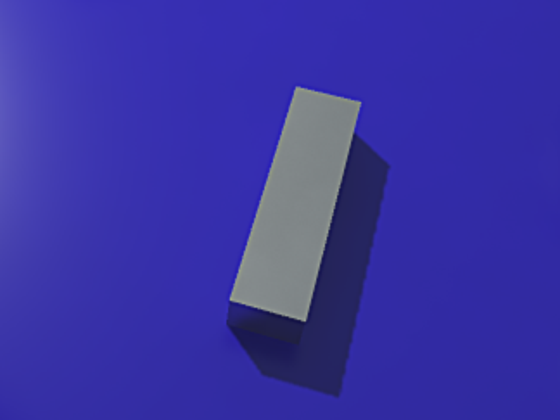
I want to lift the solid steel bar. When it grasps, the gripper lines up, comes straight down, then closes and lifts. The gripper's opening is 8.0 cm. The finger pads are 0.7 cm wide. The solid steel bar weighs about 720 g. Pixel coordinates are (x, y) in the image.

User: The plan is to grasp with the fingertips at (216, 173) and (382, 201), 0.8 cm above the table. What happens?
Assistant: It's held firmly, and lifts cleanly.
